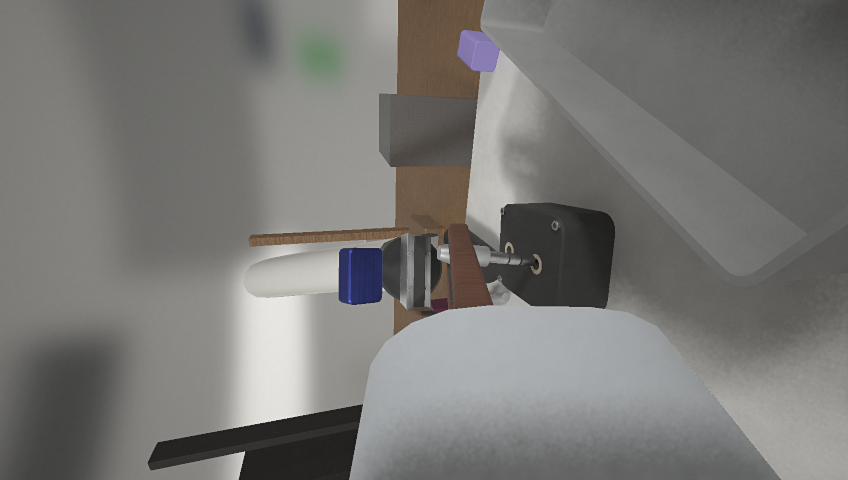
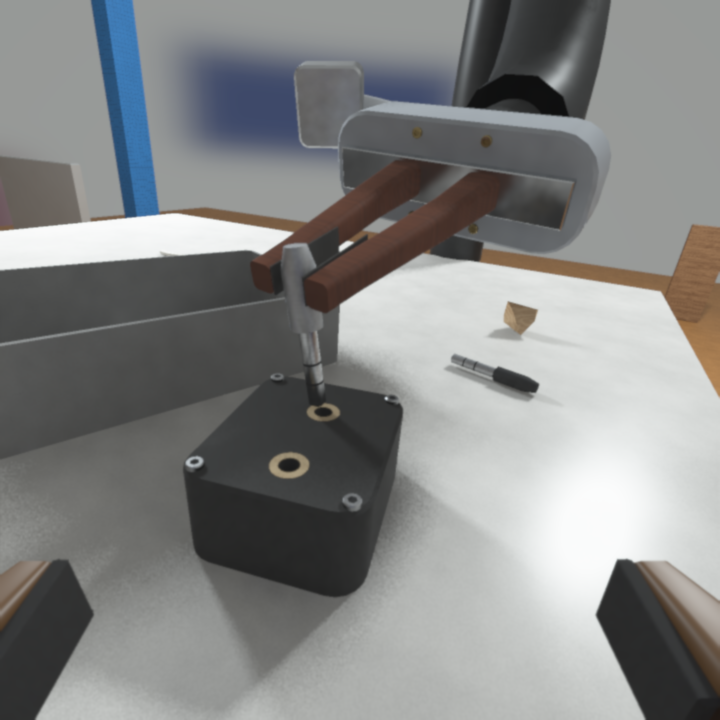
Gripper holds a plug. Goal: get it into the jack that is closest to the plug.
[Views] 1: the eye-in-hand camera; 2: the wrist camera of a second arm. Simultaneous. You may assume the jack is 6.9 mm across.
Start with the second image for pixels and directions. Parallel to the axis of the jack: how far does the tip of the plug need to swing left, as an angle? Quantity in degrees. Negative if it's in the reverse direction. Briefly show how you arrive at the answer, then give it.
Tip at (317, 403)
50 mm back along its center line: (298, 268)
If it were straight, that would be at (321, 268)
The difference has a component of 23.5 px left
At about 3.16 px/mm, that's 23.5 / 3.16 = 7.4 mm
Its rear end leans asin(7.4 / 50) = 9° that way, so its tip points right
=> +9
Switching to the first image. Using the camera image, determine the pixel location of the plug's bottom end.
(533, 260)
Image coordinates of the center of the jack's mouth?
(535, 264)
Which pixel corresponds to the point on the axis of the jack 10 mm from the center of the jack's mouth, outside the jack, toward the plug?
(520, 265)
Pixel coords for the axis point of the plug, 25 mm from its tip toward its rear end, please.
(494, 257)
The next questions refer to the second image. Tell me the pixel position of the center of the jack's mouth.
(323, 412)
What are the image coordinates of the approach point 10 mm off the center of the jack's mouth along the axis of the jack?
(324, 388)
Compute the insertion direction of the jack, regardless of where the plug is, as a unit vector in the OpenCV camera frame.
[-0.07, 0.90, 0.43]
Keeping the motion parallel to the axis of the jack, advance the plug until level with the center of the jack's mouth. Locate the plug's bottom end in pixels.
(317, 409)
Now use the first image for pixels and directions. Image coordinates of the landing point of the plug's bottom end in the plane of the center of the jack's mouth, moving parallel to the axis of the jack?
(537, 260)
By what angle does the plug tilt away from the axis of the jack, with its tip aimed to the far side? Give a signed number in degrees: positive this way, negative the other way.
+1
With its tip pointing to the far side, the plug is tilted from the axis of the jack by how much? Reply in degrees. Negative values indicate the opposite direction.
+1
